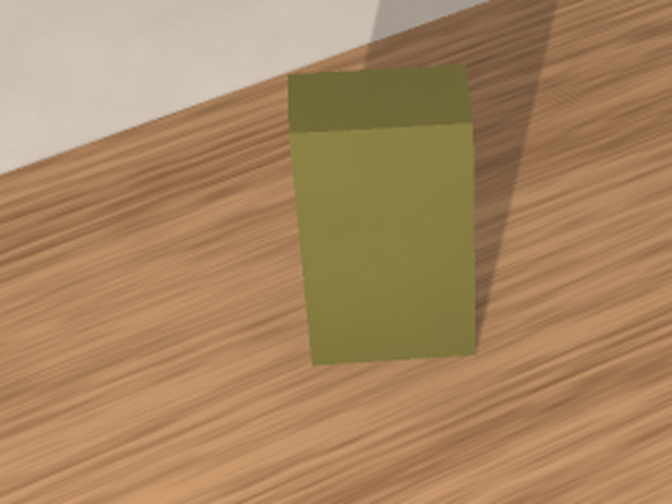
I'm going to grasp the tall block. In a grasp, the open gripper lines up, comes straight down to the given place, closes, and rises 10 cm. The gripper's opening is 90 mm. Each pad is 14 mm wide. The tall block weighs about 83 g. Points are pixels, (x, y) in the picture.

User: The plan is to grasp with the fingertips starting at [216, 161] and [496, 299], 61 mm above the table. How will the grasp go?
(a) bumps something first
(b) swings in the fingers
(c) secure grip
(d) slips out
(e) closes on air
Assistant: d
